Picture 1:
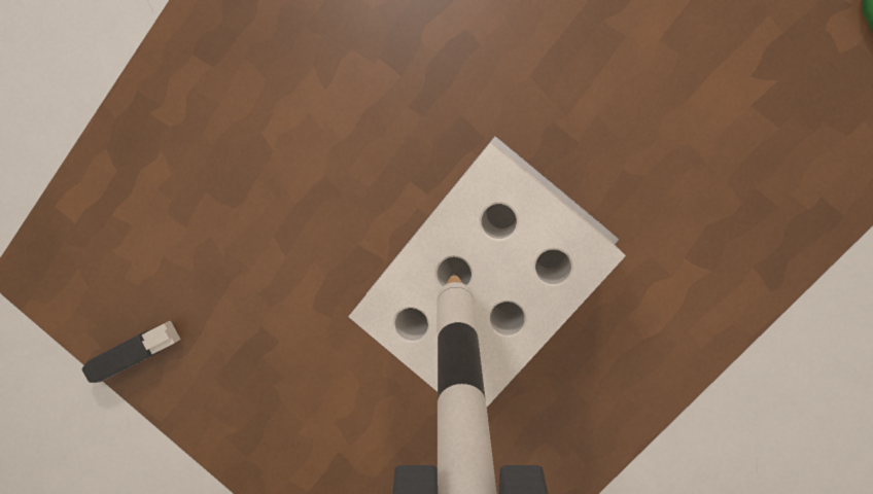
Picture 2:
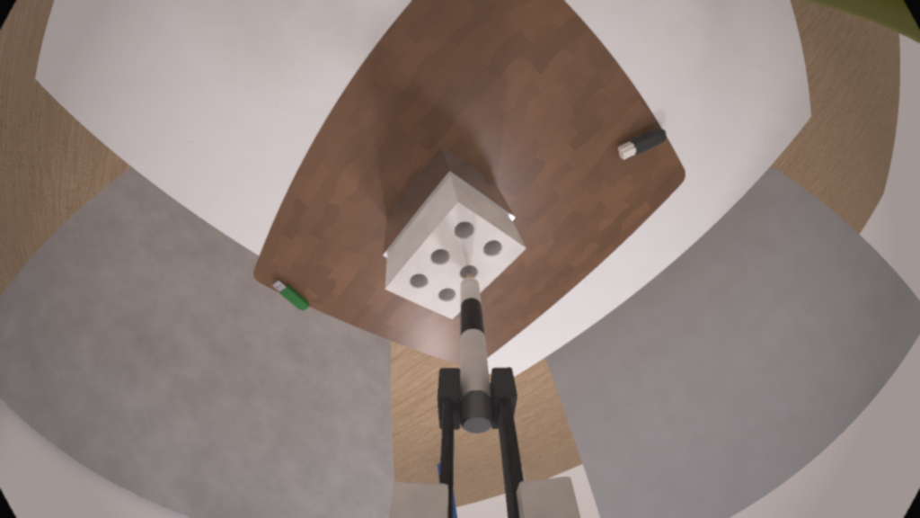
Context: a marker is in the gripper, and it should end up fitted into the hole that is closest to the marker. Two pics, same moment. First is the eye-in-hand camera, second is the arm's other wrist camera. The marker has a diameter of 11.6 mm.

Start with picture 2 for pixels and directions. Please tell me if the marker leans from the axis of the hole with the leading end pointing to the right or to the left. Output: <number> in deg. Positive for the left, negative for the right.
-5
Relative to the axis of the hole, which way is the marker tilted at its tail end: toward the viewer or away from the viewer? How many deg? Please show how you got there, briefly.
If it were straight, the marker would be seen about 42° from end-on
It's seen about 26° from end-on
Its tail end leans 42 - 26 = 16° toward the viewer, so its leading end points away from the viewer
=> 16° toward
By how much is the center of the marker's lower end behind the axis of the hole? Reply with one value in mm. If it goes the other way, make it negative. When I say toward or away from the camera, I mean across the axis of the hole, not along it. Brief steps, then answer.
Picture 2: leading end at [469, 273], hole at [469, 272]
Picture 1: leading end at [453, 274], hole at [453, 274]
Let g be the gap along the axis, d the offset away from picture 2's camera, and s the offset to the right in picture 2
s ≈ 0.0 mm
In picture 2 it looks 0.2 mm out along the axis: 0.66 g + 0.75 d = 0.2
In picture 1 it looks 0.0 mm out along the axis: 0.22 g - 0.73 d + 0.65 s = 0.0
Solving: g = 0.2 mm, d = 0.1 mm
=> 0.1
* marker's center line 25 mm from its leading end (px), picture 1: [456, 309]
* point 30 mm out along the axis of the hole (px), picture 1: [442, 293]
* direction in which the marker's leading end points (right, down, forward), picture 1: [0.00, -0.39, 0.92]
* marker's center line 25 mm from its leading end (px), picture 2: [470, 291]
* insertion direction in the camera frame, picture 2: [-0.14, -0.61, 0.78]
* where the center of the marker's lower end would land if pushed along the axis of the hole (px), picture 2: [468, 272]
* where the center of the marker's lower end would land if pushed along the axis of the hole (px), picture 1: [454, 274]
